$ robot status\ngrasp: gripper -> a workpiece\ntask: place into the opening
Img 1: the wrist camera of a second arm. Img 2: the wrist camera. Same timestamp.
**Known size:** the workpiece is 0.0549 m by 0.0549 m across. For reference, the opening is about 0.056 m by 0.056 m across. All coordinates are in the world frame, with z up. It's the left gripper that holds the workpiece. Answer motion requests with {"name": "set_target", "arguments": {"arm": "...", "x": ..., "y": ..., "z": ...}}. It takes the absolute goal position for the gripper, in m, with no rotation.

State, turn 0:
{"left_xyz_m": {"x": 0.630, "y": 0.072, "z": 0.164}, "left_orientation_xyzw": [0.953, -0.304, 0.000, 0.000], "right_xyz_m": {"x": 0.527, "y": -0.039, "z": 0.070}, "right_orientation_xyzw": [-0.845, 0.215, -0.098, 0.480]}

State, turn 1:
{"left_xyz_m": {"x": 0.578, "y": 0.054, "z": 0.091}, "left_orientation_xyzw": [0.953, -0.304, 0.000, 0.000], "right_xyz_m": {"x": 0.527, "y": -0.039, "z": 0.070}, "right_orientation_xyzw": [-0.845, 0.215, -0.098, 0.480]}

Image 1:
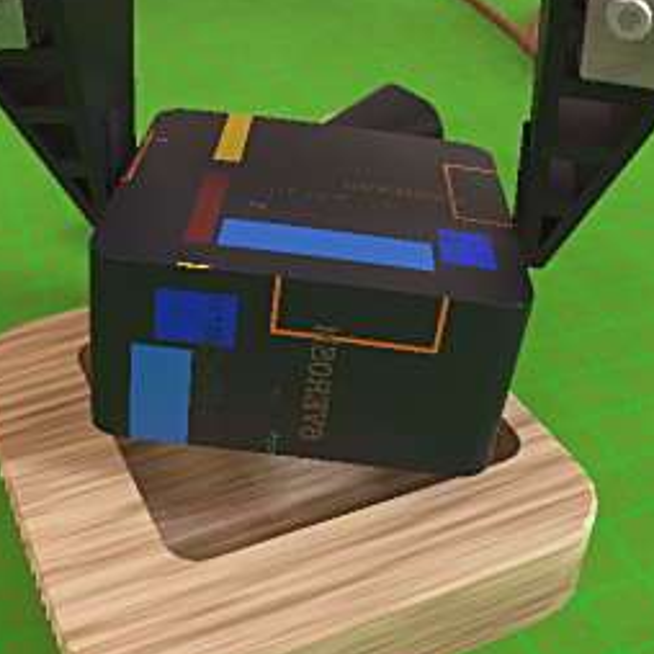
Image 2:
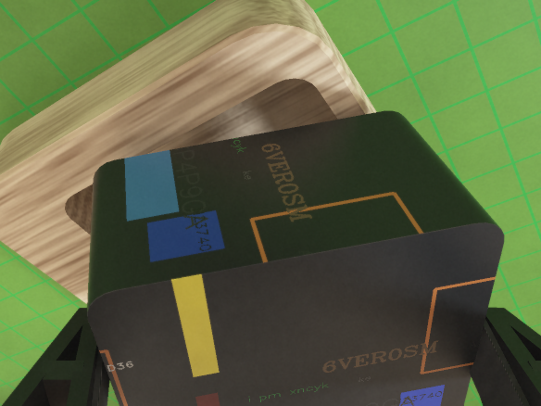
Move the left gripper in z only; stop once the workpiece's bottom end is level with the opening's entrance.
{"name": "set_target", "arguments": {"arm": "left", "x": 0.578, "y": 0.054, "z": 0.083}}

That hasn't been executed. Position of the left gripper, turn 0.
{"x": 0.630, "y": 0.072, "z": 0.164}

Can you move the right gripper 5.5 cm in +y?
{"name": "set_target", "arguments": {"arm": "right", "x": 0.527, "y": 0.016, "z": 0.070}}
